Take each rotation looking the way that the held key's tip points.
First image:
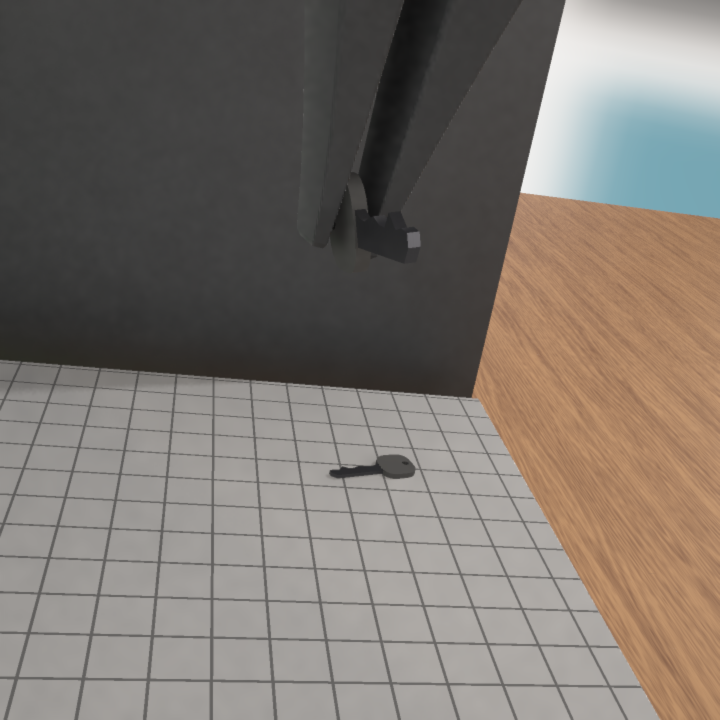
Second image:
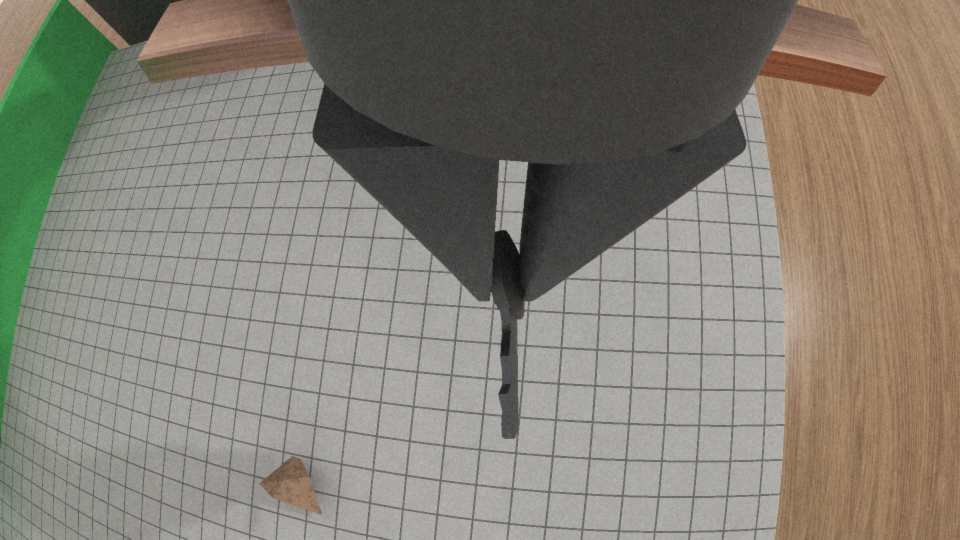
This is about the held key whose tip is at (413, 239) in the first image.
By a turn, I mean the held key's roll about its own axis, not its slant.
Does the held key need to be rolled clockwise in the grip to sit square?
No
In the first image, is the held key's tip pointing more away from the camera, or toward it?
Toward
